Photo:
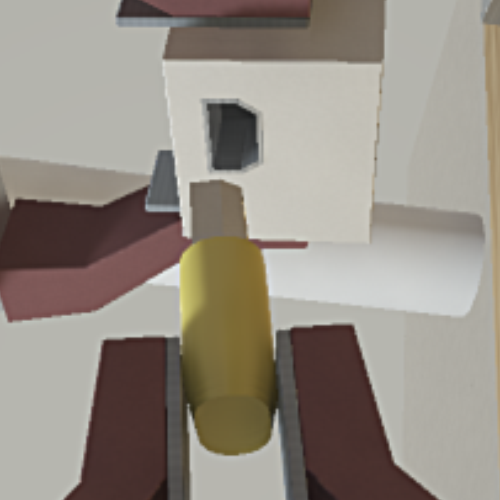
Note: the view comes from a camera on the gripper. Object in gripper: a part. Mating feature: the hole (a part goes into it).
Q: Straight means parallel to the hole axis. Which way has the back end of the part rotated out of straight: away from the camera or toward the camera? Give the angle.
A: Toward the camera, 2°
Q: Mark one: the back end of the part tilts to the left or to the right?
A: right
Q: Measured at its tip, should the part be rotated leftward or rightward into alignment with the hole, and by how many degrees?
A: Rightward, 9°
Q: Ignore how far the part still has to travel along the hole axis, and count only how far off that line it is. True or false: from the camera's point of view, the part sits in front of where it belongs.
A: True
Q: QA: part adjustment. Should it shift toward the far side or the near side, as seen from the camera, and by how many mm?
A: Far side, 2.6 mm
